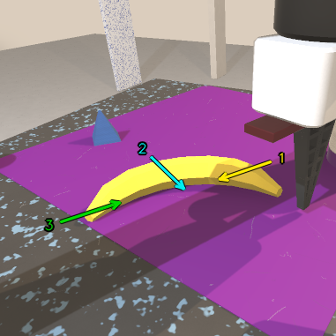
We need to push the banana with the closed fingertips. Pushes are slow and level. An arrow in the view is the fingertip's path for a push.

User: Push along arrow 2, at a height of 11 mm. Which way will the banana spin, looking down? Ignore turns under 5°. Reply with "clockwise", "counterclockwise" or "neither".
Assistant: counterclockwise
